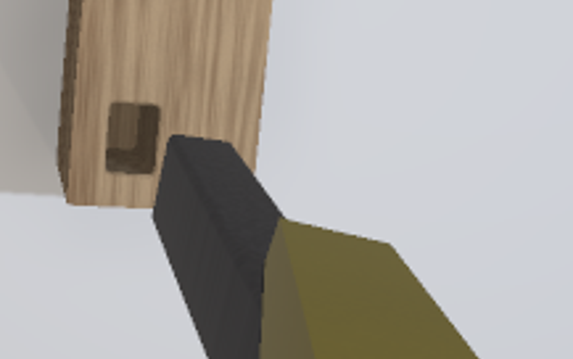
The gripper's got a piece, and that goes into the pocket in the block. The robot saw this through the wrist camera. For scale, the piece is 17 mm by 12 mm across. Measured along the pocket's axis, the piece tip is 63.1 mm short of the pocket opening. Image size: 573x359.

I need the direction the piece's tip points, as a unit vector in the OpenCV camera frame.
[-0.25, -0.27, 0.93]
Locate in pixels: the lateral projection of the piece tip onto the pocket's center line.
(179, 199)
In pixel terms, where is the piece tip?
(191, 181)
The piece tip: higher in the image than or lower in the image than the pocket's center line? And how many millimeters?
Higher, 3 mm
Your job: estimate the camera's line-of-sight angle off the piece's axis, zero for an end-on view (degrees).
24 deg
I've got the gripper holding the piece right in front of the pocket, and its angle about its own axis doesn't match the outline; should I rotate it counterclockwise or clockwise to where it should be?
Rotate it 5° counterclockwise.
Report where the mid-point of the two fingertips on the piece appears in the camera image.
(291, 345)
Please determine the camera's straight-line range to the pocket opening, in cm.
22.0 cm
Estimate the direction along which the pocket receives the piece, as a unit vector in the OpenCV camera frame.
[-0.25, -0.12, 0.96]
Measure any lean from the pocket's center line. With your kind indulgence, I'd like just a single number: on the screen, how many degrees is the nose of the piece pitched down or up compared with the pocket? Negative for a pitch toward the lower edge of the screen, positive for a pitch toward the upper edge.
+9°
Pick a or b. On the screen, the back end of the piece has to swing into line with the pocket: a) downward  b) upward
b
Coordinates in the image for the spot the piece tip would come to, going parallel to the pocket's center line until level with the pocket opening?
(141, 126)
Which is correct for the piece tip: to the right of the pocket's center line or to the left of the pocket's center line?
Right
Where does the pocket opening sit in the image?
(132, 139)
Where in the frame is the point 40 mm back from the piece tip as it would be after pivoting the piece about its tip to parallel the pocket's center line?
(249, 244)
